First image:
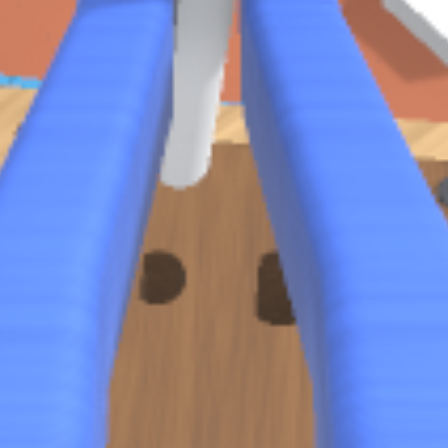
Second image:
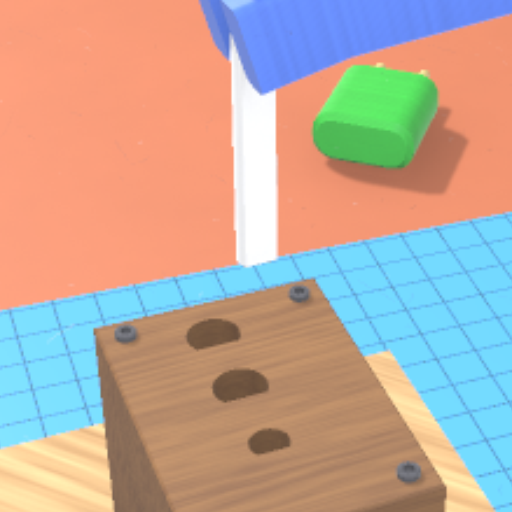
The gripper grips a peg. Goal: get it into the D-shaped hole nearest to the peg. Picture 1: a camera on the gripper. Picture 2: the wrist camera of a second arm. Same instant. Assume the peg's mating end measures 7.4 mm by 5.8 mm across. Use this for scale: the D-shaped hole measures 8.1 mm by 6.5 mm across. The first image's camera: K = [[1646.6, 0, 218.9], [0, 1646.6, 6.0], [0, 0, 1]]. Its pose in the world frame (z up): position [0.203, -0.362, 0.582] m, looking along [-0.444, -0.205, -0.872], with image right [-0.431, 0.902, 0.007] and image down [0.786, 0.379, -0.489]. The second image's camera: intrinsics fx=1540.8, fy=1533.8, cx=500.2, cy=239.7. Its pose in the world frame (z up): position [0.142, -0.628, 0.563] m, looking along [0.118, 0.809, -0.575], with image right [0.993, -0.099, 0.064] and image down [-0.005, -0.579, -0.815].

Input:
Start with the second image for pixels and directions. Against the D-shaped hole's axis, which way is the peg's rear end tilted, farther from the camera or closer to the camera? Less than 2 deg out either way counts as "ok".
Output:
Farther
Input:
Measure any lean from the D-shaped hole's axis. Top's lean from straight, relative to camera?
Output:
3.9° away from the camera.
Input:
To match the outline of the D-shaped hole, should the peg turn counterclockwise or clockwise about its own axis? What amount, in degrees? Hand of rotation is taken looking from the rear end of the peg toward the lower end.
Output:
Clockwise, 5.7 deg
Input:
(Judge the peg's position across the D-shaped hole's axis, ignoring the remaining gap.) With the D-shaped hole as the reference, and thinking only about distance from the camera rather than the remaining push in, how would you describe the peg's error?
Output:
Further from the camera than the target
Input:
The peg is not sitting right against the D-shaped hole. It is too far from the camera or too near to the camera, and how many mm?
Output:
Too far from the camera, by 3.4 mm.
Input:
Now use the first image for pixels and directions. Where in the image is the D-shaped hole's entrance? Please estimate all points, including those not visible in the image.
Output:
(157, 277)
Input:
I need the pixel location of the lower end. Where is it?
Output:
(178, 160)
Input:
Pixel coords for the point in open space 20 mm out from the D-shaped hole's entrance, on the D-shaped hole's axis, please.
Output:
(153, 225)
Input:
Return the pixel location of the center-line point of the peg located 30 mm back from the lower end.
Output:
(191, 54)
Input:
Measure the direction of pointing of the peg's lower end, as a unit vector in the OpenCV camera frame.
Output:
[-0.07, 0.45, 0.89]
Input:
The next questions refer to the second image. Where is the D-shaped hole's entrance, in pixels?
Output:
(269, 442)
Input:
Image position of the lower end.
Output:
(257, 259)
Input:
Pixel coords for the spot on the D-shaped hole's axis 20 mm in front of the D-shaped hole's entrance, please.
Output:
(267, 363)
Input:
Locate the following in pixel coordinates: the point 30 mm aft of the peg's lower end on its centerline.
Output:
(254, 110)
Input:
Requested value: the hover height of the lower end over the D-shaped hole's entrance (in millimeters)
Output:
41.7 mm
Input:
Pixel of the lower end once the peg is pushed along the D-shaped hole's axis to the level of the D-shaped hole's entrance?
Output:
(262, 430)
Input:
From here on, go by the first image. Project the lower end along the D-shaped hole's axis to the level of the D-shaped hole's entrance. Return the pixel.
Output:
(183, 278)
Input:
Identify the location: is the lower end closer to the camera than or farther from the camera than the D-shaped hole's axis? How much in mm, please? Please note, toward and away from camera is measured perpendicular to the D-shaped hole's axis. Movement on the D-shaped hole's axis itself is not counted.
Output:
Closer, 0.4 mm
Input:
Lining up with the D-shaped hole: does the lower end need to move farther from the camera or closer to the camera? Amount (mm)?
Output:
Farther, 0.4 mm
